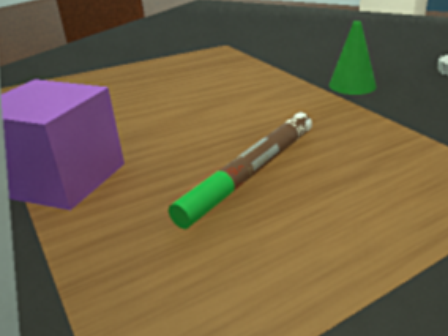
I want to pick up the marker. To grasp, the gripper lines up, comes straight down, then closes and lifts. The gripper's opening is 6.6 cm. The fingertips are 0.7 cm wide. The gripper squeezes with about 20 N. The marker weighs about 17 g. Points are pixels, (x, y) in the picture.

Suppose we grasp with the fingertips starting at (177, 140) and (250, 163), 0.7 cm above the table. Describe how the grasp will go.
A finger hits the marker on the way in.
